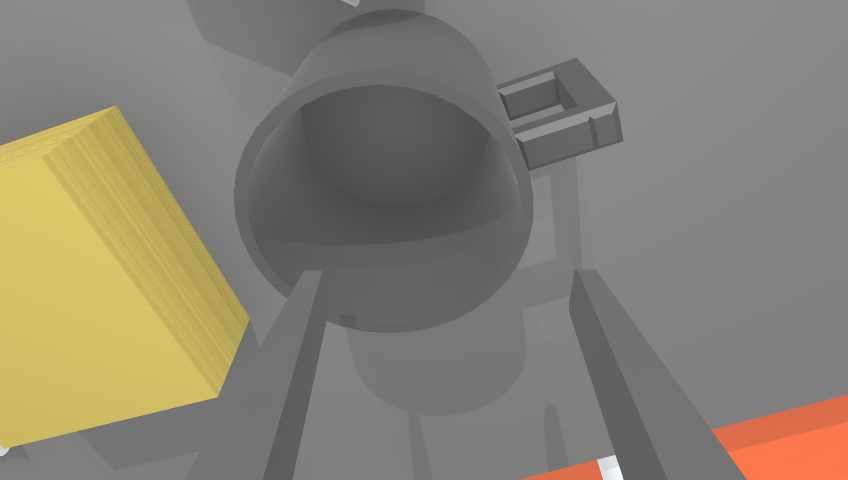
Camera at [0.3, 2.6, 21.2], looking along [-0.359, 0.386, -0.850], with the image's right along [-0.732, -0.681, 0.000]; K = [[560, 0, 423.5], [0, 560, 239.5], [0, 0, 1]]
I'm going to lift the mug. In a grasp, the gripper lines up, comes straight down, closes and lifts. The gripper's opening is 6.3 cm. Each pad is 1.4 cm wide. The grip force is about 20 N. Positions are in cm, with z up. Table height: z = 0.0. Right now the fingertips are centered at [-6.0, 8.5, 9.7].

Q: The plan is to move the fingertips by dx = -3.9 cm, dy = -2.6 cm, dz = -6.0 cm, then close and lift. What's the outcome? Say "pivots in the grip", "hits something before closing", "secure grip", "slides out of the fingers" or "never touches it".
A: hits something before closing

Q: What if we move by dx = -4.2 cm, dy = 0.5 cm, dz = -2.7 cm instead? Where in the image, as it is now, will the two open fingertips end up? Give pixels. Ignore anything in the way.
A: [431, 319] and [623, 319]

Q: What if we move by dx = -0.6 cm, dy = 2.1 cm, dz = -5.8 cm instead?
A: [327, 237] and [501, 236]

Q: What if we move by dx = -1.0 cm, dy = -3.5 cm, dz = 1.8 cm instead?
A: [452, 267] and [750, 266]

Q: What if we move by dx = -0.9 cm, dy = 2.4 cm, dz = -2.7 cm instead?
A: [316, 297] and [513, 297]

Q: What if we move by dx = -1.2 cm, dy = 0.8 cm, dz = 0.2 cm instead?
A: [343, 336] and [580, 335]

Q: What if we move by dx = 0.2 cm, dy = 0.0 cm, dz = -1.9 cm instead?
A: [329, 243] and [551, 243]

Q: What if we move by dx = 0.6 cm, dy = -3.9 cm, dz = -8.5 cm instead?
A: [414, 71] and [592, 70]

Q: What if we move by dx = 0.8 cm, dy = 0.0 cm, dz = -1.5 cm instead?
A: [310, 240] and [540, 239]
